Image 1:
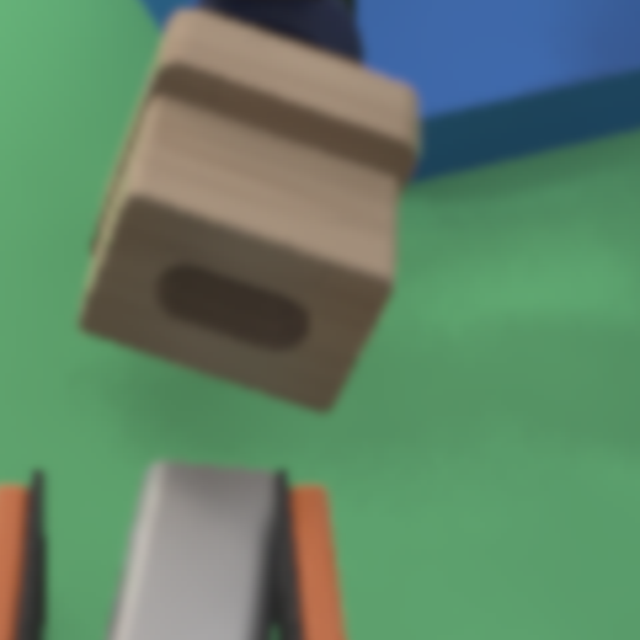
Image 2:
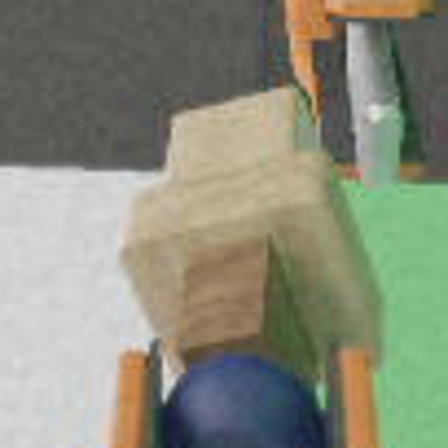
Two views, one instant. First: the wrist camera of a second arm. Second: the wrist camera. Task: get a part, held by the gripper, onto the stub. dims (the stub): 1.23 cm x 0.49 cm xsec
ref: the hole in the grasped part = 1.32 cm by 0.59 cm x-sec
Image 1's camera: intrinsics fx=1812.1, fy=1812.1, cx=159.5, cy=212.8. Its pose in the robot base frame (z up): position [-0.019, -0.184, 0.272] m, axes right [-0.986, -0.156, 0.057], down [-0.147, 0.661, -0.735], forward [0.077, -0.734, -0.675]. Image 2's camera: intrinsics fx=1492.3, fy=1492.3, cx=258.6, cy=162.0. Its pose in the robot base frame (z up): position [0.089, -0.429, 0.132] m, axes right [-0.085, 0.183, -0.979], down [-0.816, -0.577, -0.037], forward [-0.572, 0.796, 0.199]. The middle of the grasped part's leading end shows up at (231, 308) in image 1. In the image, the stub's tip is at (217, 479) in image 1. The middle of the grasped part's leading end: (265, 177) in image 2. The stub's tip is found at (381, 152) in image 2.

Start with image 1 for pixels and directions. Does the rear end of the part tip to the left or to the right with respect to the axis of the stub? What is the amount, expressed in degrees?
1.1° left

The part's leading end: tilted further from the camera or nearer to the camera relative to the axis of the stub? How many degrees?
3.4° further

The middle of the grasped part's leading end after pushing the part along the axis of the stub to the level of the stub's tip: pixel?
(225, 339)

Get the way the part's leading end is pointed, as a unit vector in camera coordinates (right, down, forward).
[-0.13, 0.56, -0.82]

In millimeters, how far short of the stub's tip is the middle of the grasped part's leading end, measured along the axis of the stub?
4.5 mm

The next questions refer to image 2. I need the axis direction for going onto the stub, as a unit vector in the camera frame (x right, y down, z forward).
[-0.01, -0.57, 0.82]

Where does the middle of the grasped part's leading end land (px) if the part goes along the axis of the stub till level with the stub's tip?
(264, 155)

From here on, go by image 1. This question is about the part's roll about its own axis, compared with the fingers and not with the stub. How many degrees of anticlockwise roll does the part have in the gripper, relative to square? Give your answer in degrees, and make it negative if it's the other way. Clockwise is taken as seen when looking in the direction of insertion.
18.4

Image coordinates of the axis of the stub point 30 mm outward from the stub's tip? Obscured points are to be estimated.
(253, 285)

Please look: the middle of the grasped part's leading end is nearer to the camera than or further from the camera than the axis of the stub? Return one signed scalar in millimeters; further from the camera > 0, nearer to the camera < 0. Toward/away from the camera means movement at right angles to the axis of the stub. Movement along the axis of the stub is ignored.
-14.1

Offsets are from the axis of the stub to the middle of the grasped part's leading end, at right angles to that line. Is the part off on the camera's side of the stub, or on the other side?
the camera's side

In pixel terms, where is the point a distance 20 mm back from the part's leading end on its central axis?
(253, 175)

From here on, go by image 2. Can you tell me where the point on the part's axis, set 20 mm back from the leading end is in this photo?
(256, 282)

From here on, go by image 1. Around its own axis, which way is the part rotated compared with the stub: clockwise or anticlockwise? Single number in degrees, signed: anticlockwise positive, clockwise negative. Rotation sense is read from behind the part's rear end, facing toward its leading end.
18.5

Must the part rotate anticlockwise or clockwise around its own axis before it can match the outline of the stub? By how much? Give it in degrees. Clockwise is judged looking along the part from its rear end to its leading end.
18.5° clockwise

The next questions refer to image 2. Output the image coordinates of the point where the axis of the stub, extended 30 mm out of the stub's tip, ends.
(403, 314)
